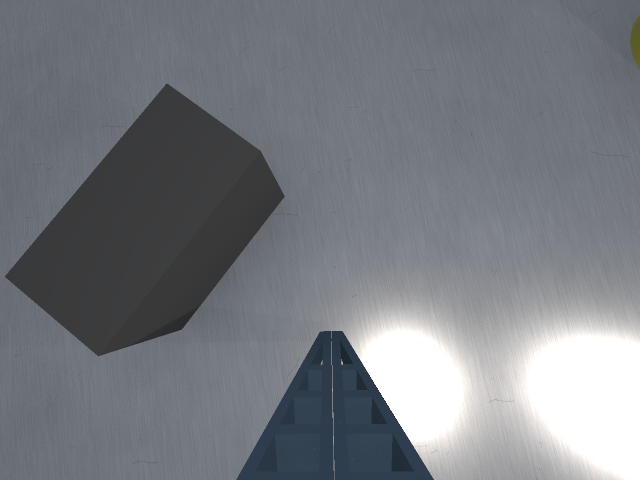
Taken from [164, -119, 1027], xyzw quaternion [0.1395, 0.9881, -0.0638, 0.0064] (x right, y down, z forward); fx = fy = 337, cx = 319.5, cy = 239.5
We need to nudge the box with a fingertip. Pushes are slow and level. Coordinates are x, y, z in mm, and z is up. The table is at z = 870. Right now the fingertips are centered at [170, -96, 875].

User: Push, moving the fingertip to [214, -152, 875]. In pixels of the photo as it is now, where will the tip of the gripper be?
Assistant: [206, 242]

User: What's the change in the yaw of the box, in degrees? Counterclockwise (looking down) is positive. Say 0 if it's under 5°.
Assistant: 0
